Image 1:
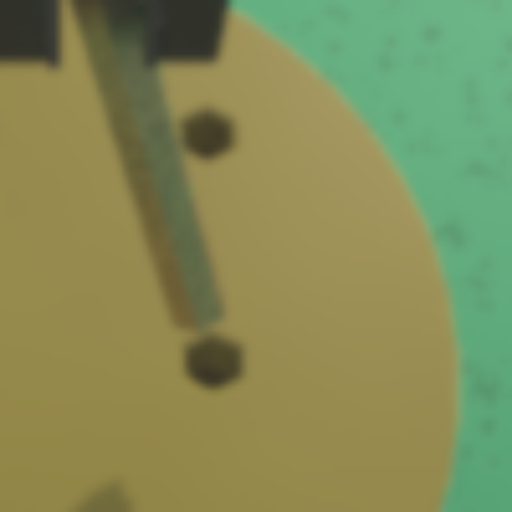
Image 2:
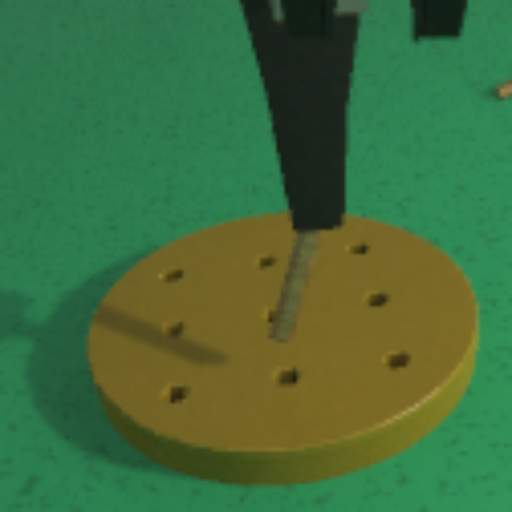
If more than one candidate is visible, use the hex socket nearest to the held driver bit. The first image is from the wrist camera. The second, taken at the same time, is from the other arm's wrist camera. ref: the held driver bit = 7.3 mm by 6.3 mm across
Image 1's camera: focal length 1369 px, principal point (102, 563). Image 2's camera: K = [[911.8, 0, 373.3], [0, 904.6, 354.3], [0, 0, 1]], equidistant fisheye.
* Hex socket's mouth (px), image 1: (213, 362)
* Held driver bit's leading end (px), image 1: (200, 315)
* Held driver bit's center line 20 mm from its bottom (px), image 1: (158, 175)
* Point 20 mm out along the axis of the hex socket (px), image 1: (226, 282)
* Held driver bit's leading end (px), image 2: (280, 339)
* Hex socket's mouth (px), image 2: (286, 376)
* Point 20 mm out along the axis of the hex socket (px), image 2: (279, 324)
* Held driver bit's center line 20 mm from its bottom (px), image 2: (297, 276)
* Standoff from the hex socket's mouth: 12.7 mm
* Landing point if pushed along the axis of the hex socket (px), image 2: (284, 371)
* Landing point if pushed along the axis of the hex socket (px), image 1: (193, 363)

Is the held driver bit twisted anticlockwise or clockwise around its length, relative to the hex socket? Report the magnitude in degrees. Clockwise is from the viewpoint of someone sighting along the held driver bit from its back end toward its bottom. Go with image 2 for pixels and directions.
0°

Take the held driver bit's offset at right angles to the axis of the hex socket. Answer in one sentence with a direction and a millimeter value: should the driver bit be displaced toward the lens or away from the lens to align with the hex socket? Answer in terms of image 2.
It should be displaced 2.5 mm toward the lens.

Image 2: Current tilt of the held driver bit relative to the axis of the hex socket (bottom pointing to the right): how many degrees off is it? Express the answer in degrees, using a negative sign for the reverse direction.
-21

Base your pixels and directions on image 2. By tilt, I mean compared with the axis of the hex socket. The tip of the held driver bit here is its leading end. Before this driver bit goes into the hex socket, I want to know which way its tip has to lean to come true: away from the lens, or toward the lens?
Away from the lens

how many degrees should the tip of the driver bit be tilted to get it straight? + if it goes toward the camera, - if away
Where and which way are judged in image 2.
-18°
